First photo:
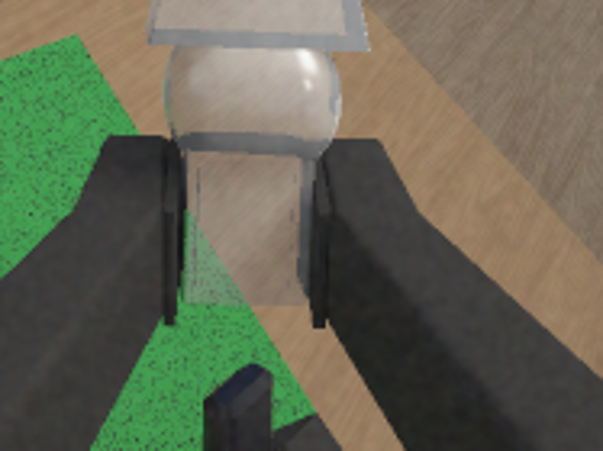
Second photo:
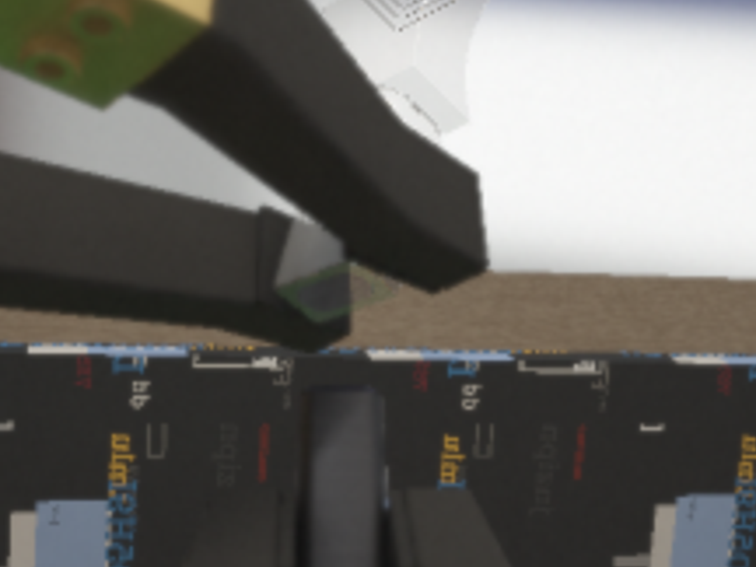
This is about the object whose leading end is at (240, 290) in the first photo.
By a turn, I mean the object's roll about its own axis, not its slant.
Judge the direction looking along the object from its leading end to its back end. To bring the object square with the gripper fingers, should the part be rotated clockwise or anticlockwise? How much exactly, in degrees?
anticlockwise, 6°
